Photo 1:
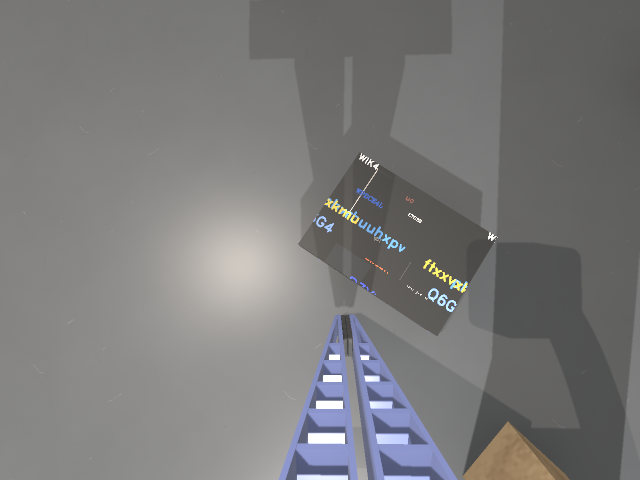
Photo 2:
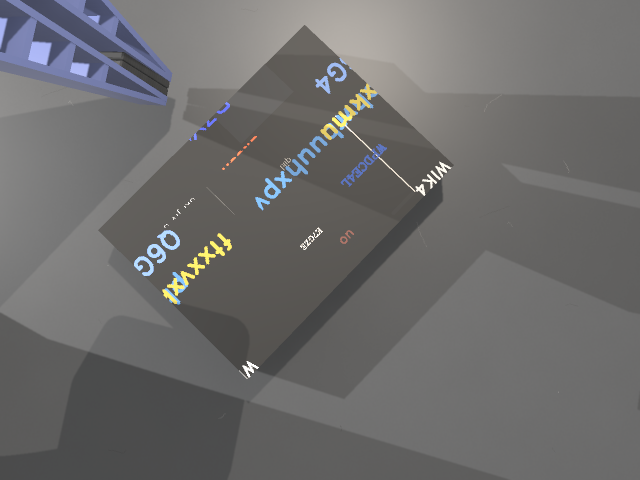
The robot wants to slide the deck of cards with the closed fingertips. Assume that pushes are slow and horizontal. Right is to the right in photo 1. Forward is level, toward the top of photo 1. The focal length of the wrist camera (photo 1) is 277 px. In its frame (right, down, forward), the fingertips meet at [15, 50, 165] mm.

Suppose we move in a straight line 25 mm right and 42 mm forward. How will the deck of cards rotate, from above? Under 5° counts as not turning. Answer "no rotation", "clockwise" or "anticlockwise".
no rotation

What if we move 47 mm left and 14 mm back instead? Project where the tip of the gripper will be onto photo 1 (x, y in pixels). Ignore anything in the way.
[266, 347]

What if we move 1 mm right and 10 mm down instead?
[345, 320]

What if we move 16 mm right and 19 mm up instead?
[378, 329]
